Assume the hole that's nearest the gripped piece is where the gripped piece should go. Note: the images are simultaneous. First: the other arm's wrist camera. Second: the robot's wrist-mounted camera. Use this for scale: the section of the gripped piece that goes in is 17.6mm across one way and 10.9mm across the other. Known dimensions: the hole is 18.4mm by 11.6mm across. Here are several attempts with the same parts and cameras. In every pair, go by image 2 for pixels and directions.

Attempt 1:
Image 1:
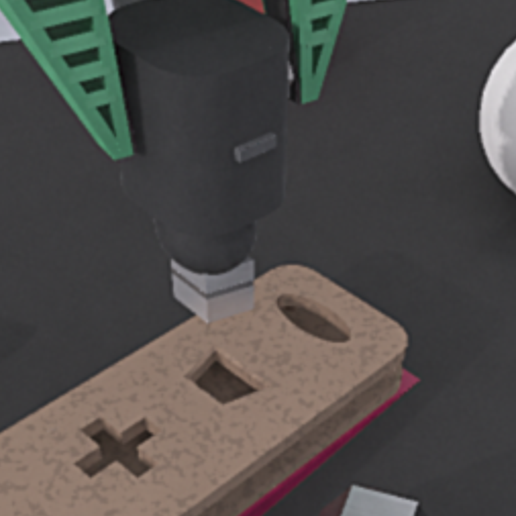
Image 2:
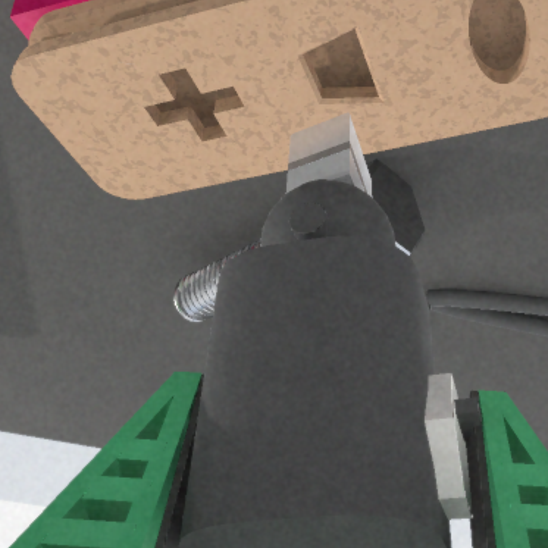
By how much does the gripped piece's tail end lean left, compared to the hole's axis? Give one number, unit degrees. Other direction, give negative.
0.0
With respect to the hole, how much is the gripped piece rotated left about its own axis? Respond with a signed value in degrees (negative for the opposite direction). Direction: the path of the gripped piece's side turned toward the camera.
-3.2
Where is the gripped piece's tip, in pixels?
[330, 150]
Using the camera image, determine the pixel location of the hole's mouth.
[339, 73]

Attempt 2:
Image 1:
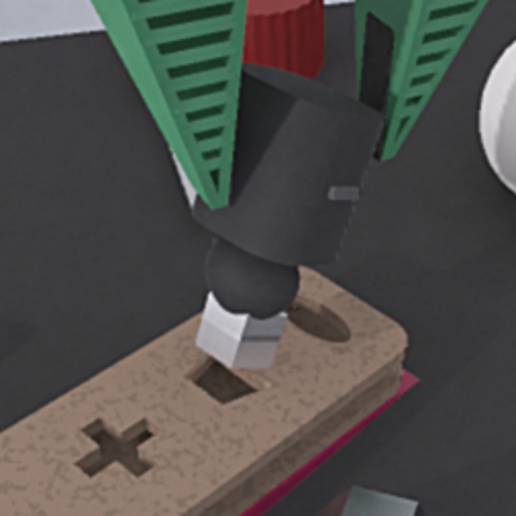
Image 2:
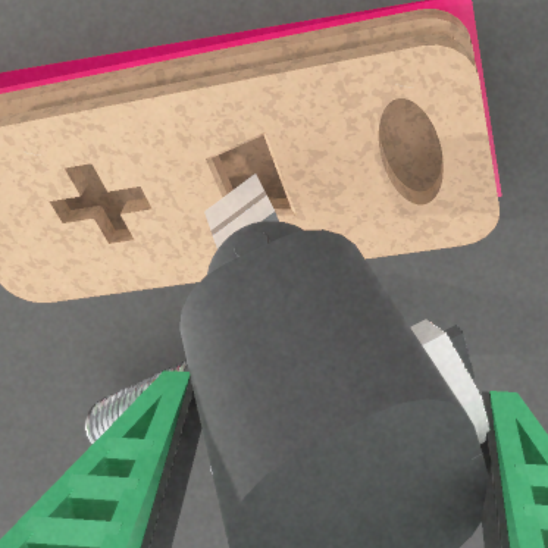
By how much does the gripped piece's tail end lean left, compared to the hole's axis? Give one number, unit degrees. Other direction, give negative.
-20.6
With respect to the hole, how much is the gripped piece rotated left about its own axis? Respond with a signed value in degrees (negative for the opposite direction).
1.3
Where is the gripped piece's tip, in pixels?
[243, 221]
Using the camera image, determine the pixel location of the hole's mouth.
[249, 181]
